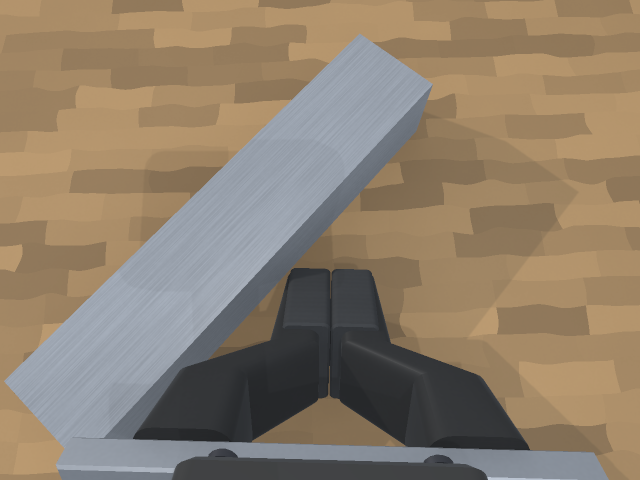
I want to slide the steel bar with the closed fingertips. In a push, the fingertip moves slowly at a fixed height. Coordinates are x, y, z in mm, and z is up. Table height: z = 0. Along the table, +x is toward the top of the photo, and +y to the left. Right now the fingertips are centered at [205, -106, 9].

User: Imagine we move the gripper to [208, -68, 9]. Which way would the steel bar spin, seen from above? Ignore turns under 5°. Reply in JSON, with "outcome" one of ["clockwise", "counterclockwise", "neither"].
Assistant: {"outcome": "clockwise"}

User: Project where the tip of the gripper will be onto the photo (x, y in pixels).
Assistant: [193, 293]

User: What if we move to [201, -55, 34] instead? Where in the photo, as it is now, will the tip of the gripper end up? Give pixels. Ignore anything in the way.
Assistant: [103, 303]
